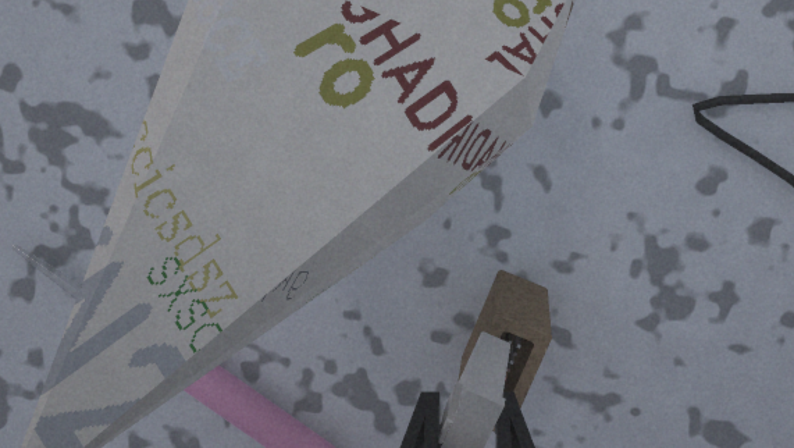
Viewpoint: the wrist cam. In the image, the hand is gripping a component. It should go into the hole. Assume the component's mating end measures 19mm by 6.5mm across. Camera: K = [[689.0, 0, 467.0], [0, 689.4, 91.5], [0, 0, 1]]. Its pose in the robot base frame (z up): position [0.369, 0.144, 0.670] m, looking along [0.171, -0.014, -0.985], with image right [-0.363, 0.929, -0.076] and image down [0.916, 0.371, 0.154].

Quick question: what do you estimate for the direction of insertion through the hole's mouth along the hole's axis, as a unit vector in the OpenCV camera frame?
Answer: [0.08, -0.15, 0.99]

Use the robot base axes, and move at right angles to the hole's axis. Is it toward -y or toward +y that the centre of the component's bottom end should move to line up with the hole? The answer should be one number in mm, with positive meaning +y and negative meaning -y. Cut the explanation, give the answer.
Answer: 4.7

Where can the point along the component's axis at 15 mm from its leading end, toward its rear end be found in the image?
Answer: [468, 423]

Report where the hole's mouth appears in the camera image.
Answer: [501, 376]

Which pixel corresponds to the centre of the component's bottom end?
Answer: [479, 372]

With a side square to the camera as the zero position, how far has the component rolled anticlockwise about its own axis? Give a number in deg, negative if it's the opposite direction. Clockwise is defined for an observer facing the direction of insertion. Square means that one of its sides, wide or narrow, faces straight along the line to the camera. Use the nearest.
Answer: -11

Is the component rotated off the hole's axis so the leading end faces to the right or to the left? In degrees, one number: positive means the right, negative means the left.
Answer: 4

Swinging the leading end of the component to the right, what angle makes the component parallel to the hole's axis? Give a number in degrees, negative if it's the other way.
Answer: -4

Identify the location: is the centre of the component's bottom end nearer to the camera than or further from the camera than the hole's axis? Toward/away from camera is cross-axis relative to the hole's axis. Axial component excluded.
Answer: Nearer

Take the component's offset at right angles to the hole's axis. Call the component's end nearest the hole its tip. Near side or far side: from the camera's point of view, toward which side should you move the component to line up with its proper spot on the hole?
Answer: Far side

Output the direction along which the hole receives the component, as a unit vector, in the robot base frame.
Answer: [0.00, 0.00, -1.00]

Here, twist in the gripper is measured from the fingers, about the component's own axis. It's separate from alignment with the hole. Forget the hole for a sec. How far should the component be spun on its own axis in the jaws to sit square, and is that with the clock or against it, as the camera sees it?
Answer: 21 degrees against the clock

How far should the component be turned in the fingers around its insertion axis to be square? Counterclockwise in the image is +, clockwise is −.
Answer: 21°

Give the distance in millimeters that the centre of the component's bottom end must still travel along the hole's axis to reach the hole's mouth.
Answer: 1.2 mm

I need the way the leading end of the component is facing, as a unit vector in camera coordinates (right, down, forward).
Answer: [0.15, -0.24, 0.96]

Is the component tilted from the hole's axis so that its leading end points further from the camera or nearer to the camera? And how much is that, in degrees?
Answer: Nearer, 5°

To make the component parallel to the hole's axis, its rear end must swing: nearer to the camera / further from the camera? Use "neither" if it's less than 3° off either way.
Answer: Nearer

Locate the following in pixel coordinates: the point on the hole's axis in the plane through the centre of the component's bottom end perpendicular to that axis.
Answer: [501, 380]

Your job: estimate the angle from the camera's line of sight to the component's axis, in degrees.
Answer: 37°

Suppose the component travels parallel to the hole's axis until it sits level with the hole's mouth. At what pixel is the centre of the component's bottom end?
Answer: [480, 369]
